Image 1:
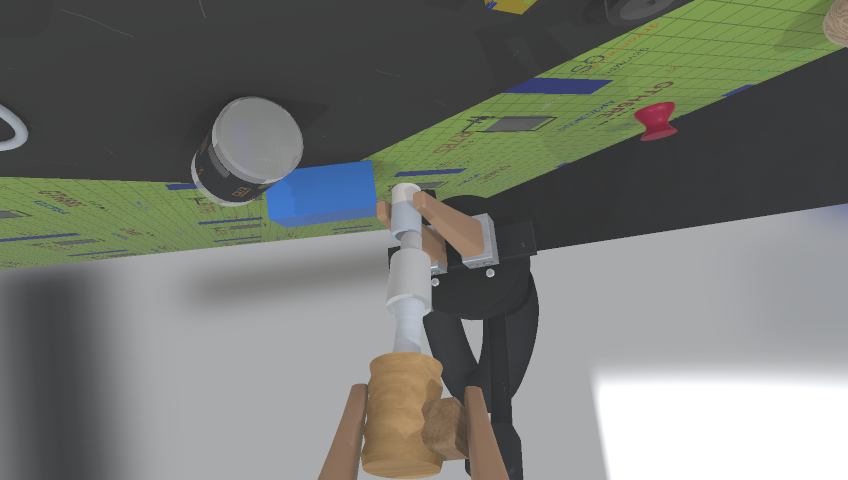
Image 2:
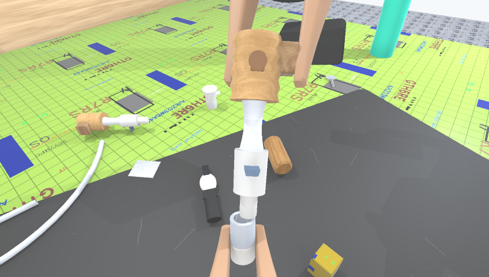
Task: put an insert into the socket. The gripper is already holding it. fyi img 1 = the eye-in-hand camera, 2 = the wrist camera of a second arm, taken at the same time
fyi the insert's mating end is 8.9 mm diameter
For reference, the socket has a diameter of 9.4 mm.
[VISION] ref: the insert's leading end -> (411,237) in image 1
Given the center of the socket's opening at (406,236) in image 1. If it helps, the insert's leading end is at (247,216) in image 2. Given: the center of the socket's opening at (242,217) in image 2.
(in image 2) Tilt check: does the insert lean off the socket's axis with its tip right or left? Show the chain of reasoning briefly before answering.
Tip at (247,216)
50 mm back along its center line: (253,117)
If it were straight, that would be at (247,119)
The difference has a component of 5.9 px right
At about 2.1 px/mm, that's 5.9 / 2.1 = 2.8 mm
Its back end leans asin(2.8 / 50) = 3° that way, so its tip points left
=> Left
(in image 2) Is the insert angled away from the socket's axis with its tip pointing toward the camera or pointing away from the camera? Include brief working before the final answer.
If it were straight, the insert would be seen about 57° from end-on
It's seen about 69° from end-on
Its back end leans 69 - 57 = 12° away from the camera, so its tip points toward the camera
=> Toward
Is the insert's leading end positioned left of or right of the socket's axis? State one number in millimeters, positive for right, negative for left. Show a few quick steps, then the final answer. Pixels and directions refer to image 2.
Tip at (247,216), socket at (242,217)
Gap along the axis ≈ 1.0 mm
Pushed straight in, it lands at (247,217)
Its miss has a component of 5.2 px right
Scale that way ≈ 1.96 px/mm
Offset = 5.2 / 1.96 = 2.7 mm
=> 2.7
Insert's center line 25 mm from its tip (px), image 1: (409,286)
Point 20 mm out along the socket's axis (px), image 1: (405,279)
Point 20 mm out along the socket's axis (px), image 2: (242,182)
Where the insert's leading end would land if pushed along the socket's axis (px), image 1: (411,235)
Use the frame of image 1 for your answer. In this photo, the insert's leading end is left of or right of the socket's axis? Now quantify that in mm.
Right, 2.4 mm
